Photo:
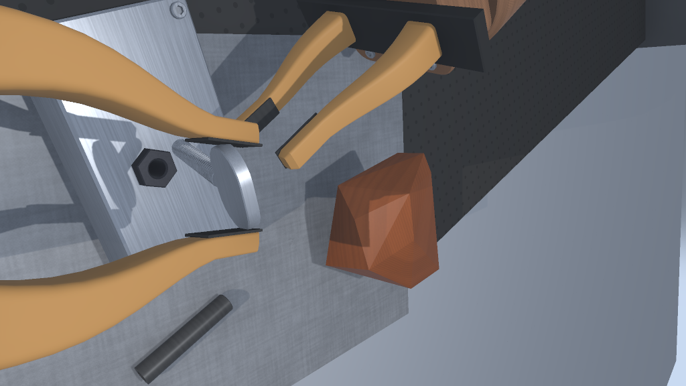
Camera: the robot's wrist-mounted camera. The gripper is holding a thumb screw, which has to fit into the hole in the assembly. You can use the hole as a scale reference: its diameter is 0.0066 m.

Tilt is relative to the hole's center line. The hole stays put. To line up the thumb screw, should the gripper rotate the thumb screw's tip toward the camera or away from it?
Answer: Rotate the tip 4° toward the camera.
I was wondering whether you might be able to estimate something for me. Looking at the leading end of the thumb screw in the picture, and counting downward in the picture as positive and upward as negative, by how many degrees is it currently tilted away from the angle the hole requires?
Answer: -13°
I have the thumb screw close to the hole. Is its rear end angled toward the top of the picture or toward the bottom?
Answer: Bottom
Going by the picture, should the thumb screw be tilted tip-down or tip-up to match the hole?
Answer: tip-down
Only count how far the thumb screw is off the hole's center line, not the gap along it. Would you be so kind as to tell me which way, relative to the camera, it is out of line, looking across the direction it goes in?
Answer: Toward the camera
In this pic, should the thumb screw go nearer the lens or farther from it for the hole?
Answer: Farther
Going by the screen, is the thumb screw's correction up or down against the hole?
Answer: The correction is down on the screen.
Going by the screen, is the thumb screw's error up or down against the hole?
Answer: The error is up on the screen.
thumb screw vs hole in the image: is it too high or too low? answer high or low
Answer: high
